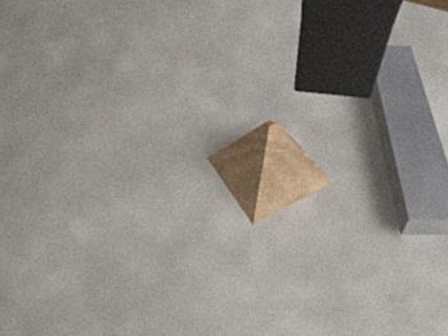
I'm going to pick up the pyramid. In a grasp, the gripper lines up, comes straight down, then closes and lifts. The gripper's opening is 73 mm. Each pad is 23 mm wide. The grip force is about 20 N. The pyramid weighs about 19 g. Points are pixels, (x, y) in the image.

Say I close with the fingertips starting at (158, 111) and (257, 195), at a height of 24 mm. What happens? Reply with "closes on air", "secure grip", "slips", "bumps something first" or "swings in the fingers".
closes on air
